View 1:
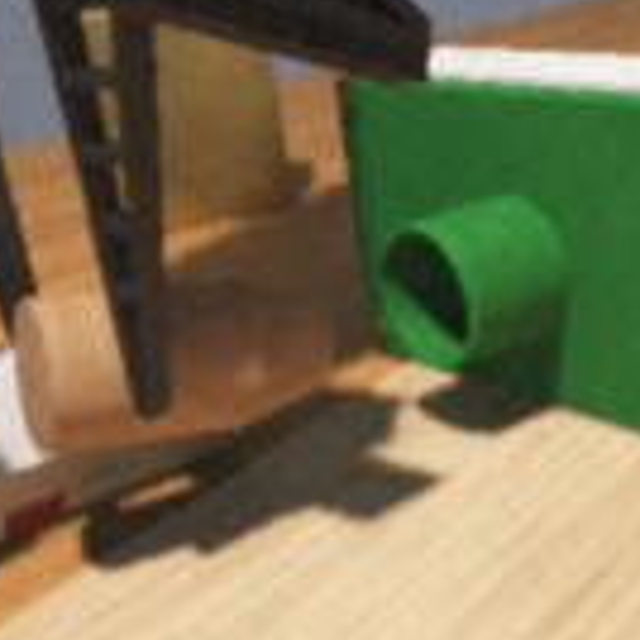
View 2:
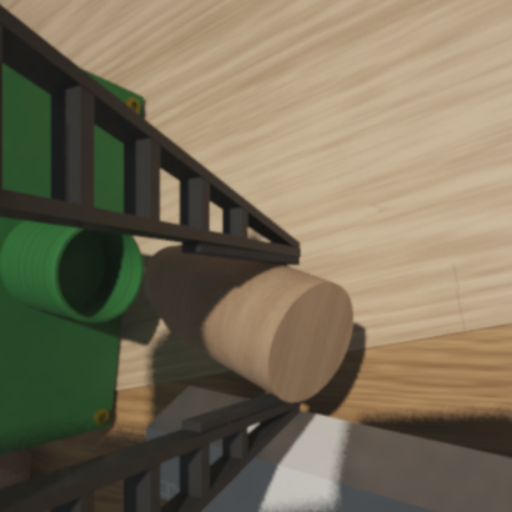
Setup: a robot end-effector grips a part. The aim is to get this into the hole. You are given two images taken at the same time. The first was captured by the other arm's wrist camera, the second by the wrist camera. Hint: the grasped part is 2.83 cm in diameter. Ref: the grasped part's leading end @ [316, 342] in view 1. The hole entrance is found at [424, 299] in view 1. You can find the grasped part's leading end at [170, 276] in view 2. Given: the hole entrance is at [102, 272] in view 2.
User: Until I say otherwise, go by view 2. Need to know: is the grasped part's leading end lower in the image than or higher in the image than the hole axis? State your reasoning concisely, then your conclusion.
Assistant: Tip at [170, 276], hole at [102, 272]
Gap along the axis ≈ 29.0 mm
Pushed straight in, it lands at [103, 264]
Its miss has a component of 7.4 px toward the top of the picture
Scale that way ≈ 3.18 px/mm
Offset = 7.4 / 3.18 = 2.3 mm
Answer: Higher

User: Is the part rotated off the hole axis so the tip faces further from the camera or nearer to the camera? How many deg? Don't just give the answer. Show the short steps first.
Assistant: If it were straight, the part would be seen about 45° from end-on
It's seen about 38° from end-on
Its rear end leans 45 - 38 = 7° nearer to the camera, so its tip points further from the camera
Answer: Further, 7°

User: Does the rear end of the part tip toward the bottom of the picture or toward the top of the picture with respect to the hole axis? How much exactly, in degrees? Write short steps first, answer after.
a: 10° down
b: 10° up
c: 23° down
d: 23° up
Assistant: Tip at [170, 276]
50 mm back along its center line: [297, 335]
If it were straight, that would be at [322, 301]
The difference has a component of 37.2 px toward the bottom of the picture
At about 4.28 px/mm, that's 37.2 / 4.28 = 8.7 mm
Its rear end leans asin(8.7 / 50) = 10° that way, so its tip points toward the top of the picture
Answer: a
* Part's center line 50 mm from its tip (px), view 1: [61, 374]
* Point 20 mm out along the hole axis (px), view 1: [346, 326]
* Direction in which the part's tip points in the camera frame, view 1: [0.86, -0.11, 0.50]
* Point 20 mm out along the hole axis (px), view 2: [147, 280]
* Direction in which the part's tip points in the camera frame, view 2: [-0.76, -0.30, 0.58]
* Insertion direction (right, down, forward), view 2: [-0.87, -0.14, 0.47]
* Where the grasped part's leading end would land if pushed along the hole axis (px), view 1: [430, 301]

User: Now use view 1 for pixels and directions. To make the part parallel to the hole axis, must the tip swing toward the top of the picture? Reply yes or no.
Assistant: Yes

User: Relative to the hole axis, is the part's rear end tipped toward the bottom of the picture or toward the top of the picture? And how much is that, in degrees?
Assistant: Up, 11°
